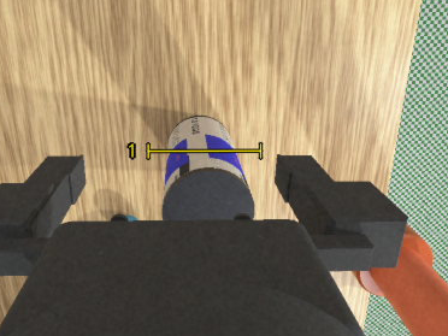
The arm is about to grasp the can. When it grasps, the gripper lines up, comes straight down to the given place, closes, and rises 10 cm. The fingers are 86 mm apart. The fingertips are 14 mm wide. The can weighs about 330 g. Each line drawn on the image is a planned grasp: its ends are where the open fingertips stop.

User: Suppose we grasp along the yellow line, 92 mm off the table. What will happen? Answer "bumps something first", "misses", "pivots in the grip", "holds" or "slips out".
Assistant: slips out
